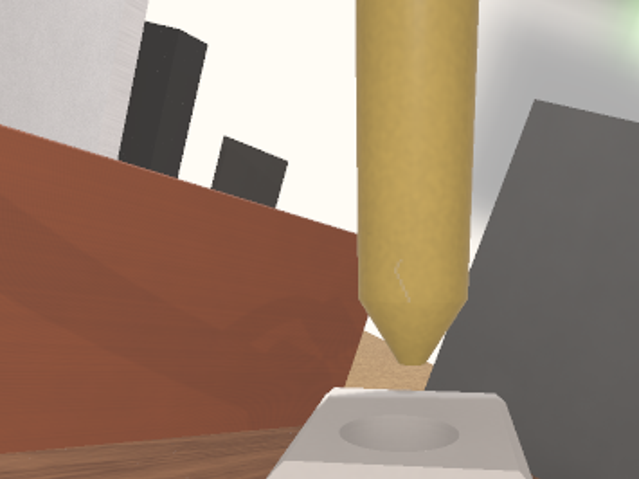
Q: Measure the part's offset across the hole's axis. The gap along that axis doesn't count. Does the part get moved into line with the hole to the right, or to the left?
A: left
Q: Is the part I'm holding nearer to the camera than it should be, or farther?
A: It's farther than it should be.
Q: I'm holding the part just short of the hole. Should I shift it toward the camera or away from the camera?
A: I should shift it toward the camera.
